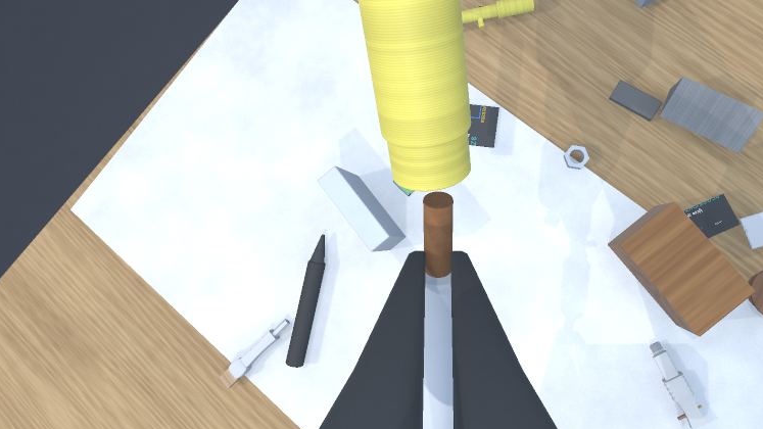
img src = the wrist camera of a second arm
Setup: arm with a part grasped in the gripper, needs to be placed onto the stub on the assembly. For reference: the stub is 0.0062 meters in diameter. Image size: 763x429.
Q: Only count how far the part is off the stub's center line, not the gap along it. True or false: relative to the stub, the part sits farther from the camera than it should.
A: False
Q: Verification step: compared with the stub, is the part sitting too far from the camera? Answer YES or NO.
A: NO
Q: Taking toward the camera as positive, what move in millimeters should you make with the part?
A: -2 mm
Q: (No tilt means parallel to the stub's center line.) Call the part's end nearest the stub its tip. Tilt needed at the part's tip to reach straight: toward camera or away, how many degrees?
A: Away, 4°
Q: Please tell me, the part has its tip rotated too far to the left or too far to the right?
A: Too far to the right.
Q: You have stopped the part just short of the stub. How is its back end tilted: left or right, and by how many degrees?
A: Left, 6°
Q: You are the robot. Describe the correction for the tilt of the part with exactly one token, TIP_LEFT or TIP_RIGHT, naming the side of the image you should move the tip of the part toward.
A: TIP_LEFT
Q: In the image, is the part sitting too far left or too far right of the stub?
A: Left
